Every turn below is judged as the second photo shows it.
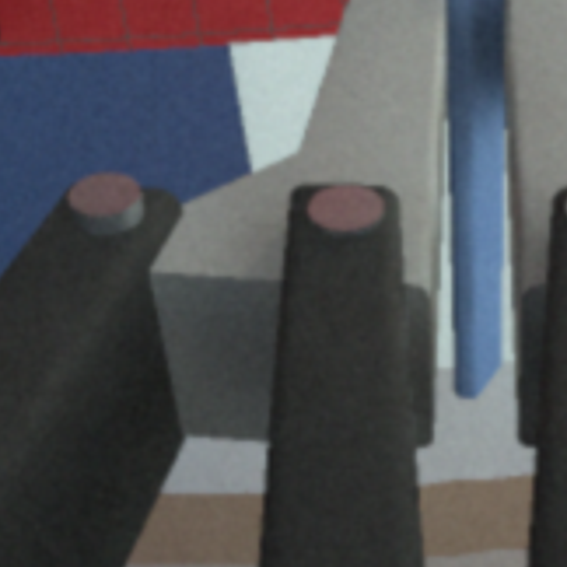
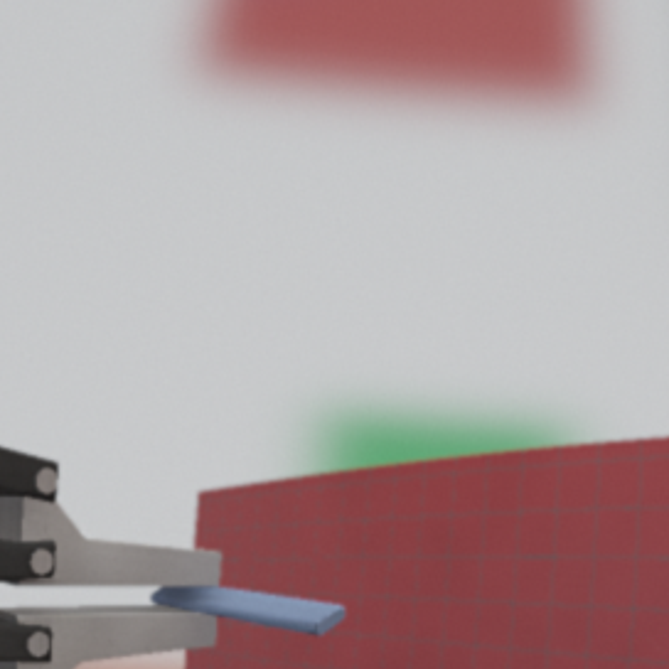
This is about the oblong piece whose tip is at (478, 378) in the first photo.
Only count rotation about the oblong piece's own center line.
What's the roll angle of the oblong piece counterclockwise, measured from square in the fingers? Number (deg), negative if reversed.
27.8
